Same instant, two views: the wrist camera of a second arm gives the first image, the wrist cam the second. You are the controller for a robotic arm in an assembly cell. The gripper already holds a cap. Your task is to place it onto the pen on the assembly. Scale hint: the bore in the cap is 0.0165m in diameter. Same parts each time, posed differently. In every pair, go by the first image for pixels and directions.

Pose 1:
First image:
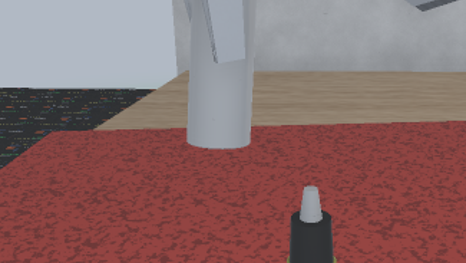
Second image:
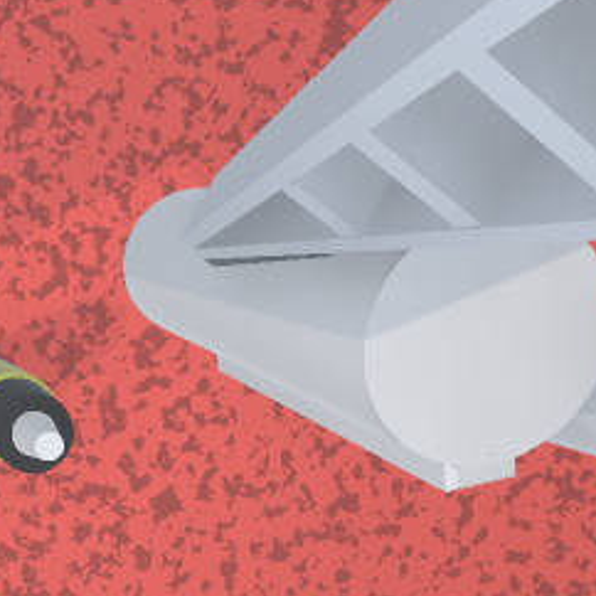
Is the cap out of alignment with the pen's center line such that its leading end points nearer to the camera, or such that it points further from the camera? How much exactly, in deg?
7° nearer
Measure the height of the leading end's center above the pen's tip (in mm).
21

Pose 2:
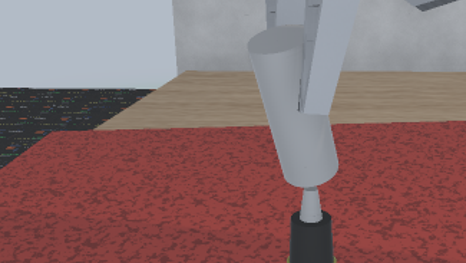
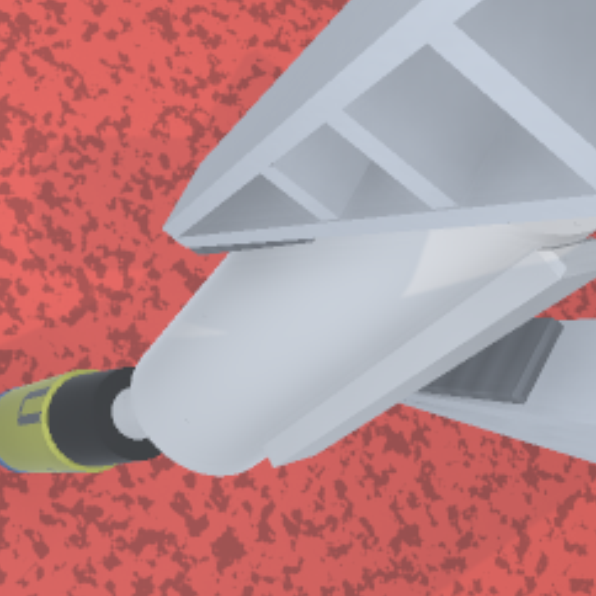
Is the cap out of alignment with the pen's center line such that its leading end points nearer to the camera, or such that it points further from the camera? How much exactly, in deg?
17° further
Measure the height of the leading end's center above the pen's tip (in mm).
7

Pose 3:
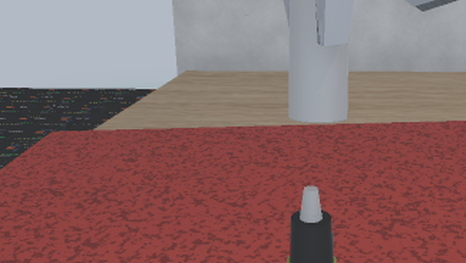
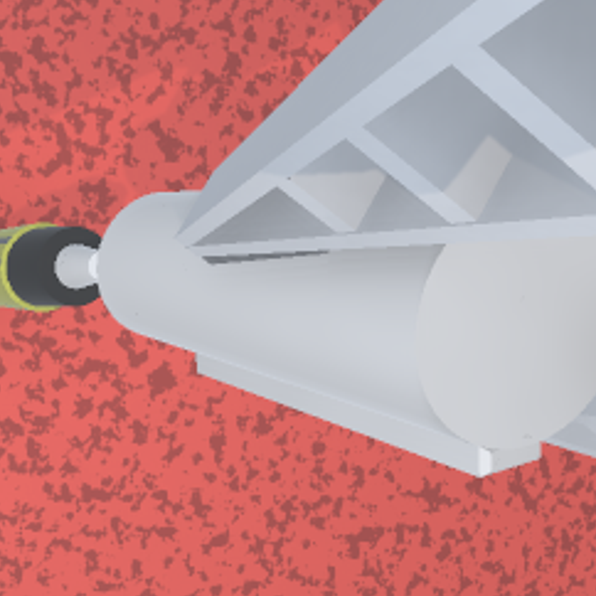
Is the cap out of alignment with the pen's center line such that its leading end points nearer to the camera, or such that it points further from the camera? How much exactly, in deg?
6° nearer
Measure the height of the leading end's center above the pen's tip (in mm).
25

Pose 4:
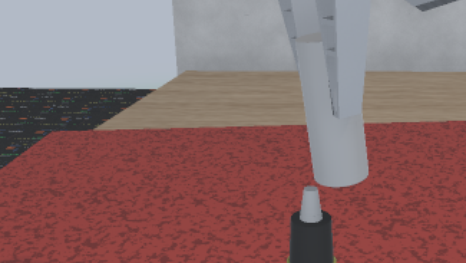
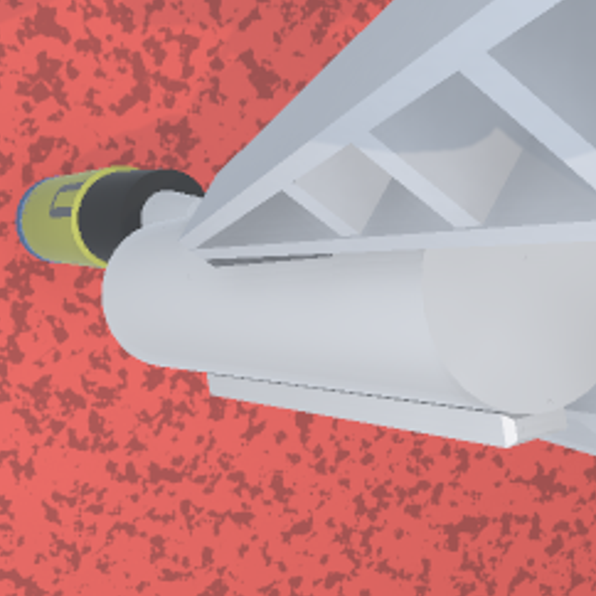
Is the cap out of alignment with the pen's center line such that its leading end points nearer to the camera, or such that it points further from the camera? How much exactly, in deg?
2° further
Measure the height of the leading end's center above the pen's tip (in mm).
3

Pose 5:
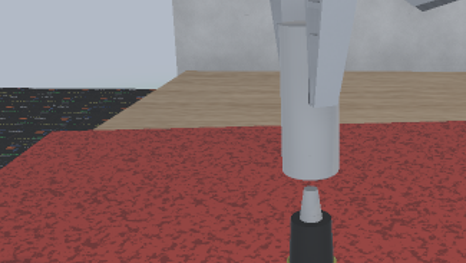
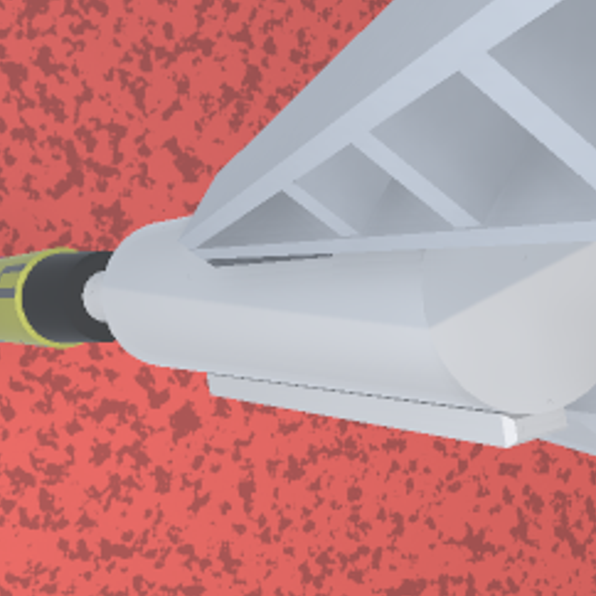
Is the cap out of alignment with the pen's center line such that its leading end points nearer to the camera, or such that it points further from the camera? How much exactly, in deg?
0°
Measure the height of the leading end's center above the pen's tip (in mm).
7
